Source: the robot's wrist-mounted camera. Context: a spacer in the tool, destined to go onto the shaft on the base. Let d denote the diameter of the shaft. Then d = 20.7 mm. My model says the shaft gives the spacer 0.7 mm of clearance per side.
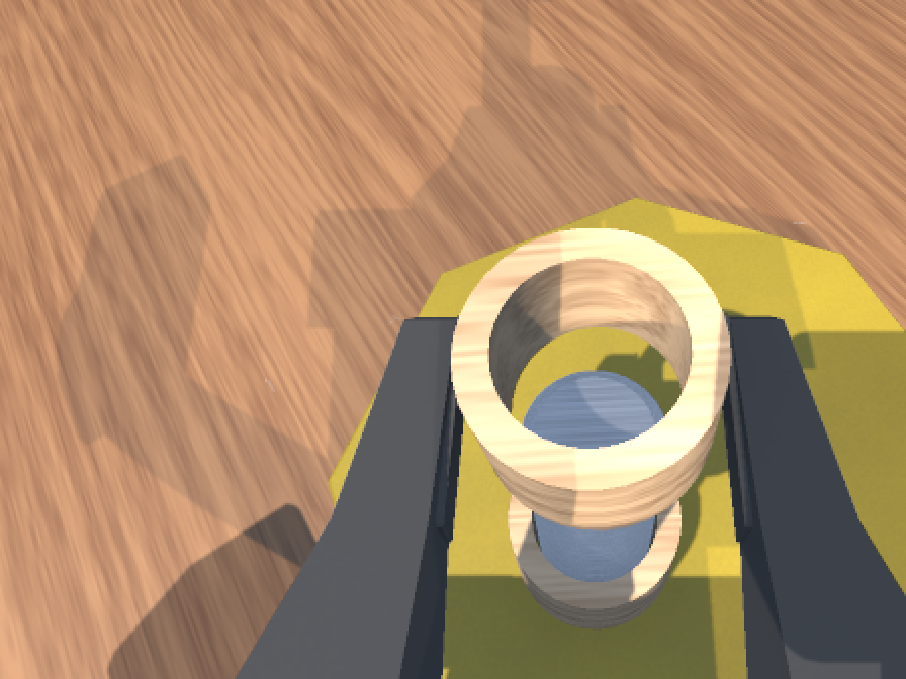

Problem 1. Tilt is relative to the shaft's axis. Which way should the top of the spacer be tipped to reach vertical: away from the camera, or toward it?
away
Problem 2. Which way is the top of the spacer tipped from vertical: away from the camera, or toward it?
toward
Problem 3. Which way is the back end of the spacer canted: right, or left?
It's canted left.
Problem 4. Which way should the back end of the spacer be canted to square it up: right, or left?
It should be canted right.
